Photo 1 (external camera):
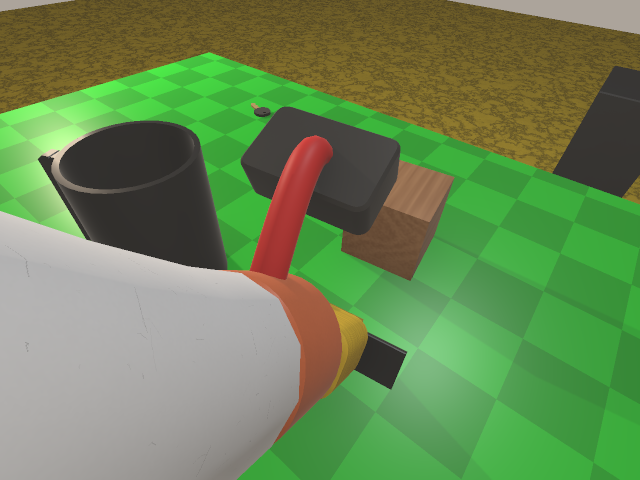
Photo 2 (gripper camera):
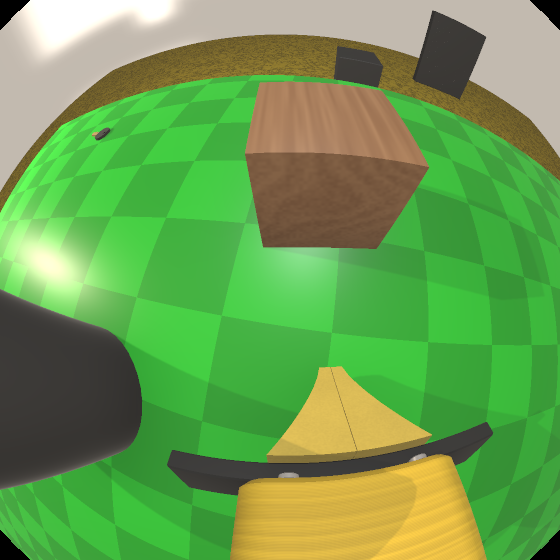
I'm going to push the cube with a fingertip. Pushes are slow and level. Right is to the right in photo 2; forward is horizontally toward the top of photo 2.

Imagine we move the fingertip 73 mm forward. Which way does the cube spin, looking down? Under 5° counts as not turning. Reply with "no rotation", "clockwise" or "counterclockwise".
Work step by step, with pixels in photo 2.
The push goes from (329, 372) to (319, 222).
In photo 2, it goes mostly up.
The center of mass is at (324, 163). Projected to the push's height, it's at (319, 195).
The push's line passes through the center of mass.
Pushing up, through the center of mass, slides it with almost no turn.
Answer: no rotation

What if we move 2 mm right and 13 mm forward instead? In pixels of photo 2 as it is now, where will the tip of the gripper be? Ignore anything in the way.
(333, 341)

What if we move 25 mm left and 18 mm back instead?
(270, 415)

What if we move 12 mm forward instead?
(328, 345)
